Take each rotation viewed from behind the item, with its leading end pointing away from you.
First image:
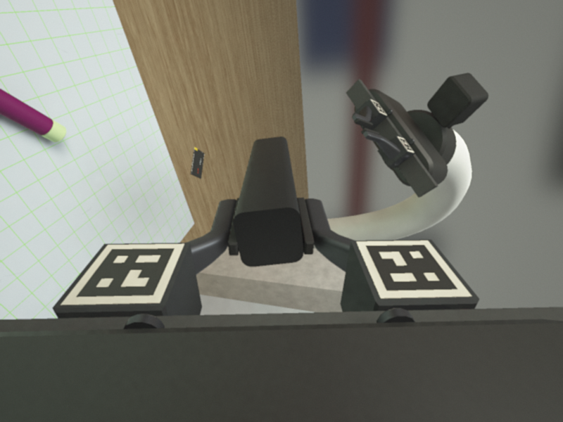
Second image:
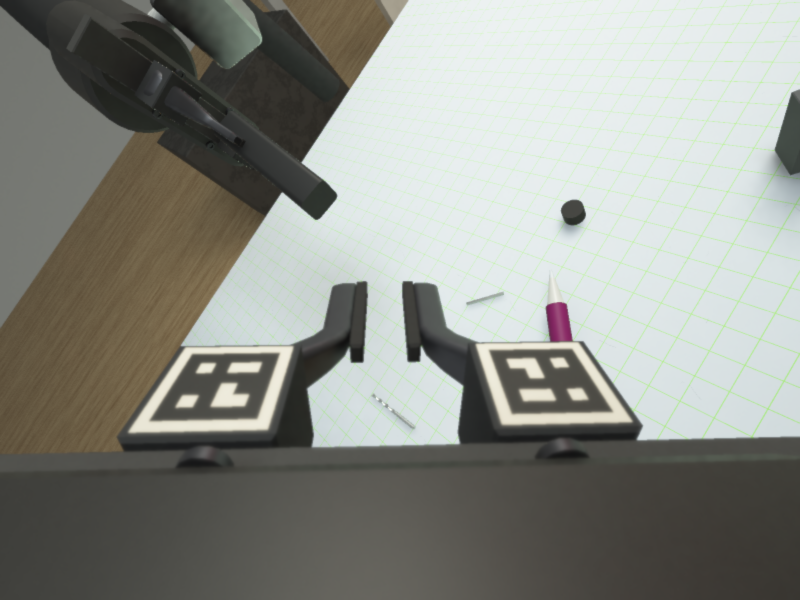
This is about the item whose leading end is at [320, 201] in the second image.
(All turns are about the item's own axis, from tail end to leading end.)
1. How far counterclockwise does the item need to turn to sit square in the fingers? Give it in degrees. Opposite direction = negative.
-7
